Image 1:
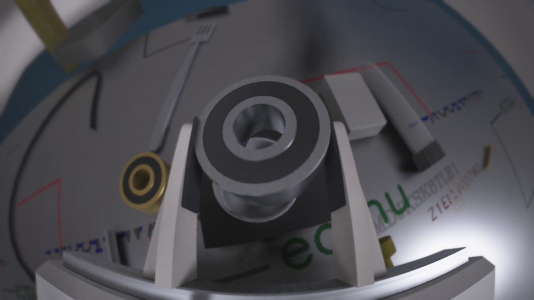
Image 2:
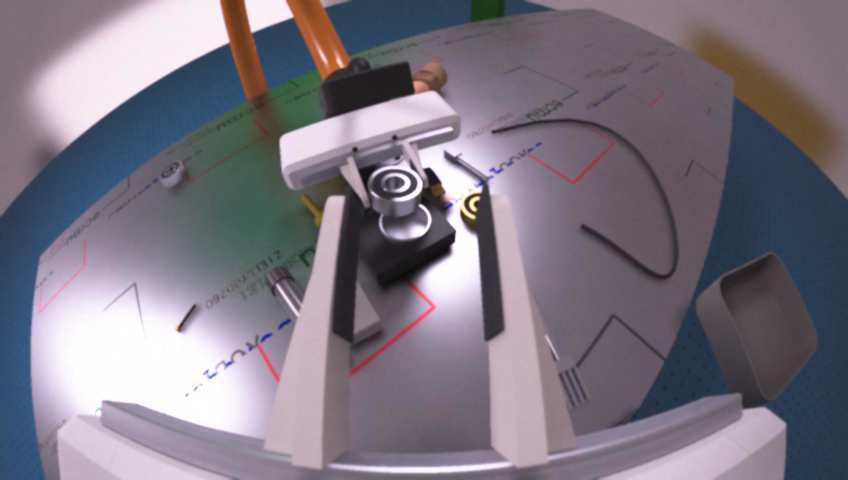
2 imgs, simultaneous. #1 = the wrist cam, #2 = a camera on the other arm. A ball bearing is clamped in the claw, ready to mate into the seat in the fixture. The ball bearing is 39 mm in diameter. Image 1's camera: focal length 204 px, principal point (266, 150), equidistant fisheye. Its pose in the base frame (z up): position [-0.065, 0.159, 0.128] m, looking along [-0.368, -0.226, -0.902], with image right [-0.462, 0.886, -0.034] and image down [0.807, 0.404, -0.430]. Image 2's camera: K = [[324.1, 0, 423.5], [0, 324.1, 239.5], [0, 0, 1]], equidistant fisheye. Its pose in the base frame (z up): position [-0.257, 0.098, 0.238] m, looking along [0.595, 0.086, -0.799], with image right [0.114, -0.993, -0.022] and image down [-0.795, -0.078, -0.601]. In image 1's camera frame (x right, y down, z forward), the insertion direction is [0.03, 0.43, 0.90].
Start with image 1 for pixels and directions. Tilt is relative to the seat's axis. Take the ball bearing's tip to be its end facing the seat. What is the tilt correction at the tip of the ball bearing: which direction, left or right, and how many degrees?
Left, 7°
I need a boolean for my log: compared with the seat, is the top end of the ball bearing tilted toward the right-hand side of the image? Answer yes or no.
no
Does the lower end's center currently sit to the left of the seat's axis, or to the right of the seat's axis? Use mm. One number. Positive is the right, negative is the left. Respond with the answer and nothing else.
6.3
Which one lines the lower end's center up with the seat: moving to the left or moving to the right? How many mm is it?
6.3 mm left
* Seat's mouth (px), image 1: (255, 176)
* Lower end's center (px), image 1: (266, 148)
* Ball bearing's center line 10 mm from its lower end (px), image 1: (261, 133)
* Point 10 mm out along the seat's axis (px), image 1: (253, 169)
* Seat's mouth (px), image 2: (405, 219)
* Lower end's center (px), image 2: (394, 197)
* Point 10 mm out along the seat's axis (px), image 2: (404, 211)
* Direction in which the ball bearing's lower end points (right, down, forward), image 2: [-0.09, 0.64, 0.77]
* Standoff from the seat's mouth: 29.1 mm
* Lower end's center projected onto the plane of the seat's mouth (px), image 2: (397, 222)
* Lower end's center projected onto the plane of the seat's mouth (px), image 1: (269, 175)
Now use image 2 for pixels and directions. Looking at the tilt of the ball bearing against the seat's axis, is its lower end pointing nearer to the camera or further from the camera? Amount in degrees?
2° nearer
